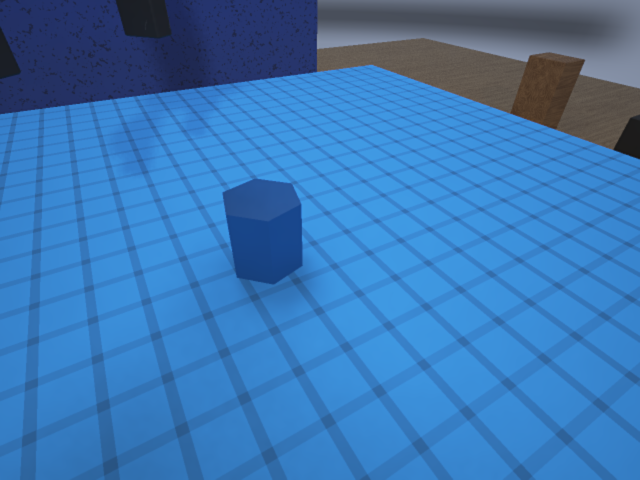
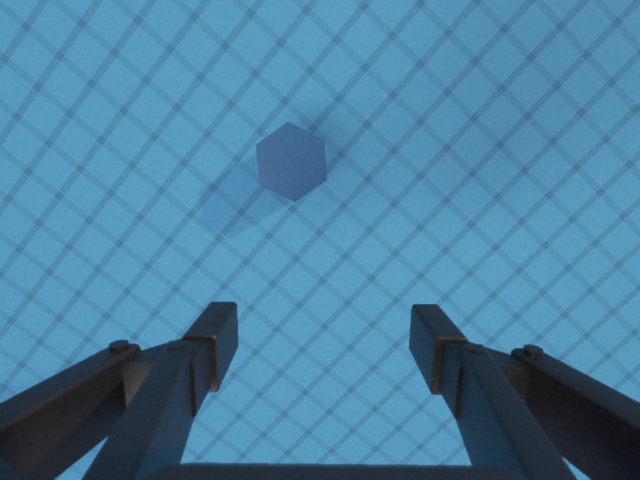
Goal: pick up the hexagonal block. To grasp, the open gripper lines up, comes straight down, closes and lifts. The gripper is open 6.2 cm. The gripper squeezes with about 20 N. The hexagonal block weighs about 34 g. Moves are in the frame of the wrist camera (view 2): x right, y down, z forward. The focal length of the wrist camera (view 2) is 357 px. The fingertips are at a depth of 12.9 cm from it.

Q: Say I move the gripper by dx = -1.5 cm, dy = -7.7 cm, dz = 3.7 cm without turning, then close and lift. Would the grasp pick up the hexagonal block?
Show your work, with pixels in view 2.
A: Open fingertips: [224, 140] and [357, 142]
Their height above the table: 4.6 cm
Way in: clear.
Between the pads: nothing. They close 0.9 cm short of it.
Answer: No.

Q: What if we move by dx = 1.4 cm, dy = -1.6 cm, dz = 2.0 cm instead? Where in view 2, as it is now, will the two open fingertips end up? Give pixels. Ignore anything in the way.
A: [282, 274] and [431, 276]

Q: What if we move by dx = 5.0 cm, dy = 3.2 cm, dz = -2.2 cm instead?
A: [388, 451] and [594, 453]

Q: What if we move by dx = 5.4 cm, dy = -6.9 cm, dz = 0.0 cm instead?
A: [387, 134] and [559, 136]

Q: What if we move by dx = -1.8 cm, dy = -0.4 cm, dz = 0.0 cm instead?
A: [188, 314] and [360, 316]
